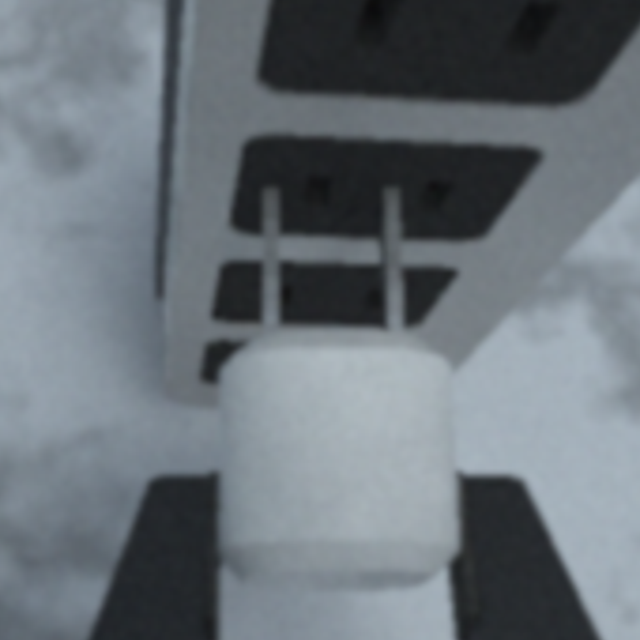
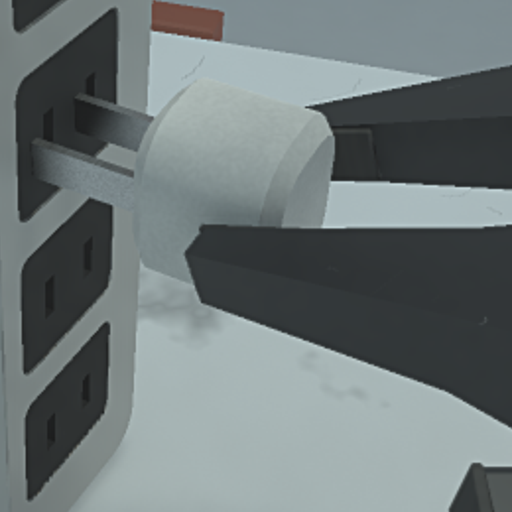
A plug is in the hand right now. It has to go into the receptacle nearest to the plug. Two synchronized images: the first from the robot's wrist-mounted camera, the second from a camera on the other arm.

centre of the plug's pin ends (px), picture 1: [329, 198]
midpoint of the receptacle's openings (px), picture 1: [375, 195]
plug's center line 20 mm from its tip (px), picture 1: [332, 377]
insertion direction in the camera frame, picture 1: [0.00, -0.97, 0.26]
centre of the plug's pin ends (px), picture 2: [54, 133]
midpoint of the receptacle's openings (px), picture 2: [69, 114]
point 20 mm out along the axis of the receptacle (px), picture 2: [186, 150]
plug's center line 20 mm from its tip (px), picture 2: [171, 173]
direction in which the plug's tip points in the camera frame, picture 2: [-0.86, -0.36, 0.35]
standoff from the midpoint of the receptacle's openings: 0.2 mm
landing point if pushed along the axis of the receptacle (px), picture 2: [53, 133]
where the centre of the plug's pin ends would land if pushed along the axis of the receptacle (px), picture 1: [329, 196]
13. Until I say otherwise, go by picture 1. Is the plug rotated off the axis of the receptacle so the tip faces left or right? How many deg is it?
0 degrees
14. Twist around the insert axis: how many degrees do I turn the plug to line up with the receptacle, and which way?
6°, clockwise
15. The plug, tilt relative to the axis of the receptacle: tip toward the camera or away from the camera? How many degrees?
1 degree toward
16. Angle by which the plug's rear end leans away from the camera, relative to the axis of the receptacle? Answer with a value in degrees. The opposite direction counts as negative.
1
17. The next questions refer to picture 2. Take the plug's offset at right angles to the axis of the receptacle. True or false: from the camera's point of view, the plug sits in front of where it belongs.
True
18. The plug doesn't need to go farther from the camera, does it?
Yes, it does.
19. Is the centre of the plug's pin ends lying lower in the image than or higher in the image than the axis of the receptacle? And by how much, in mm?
3.4 mm lower
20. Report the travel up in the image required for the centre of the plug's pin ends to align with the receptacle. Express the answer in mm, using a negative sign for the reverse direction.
3.4
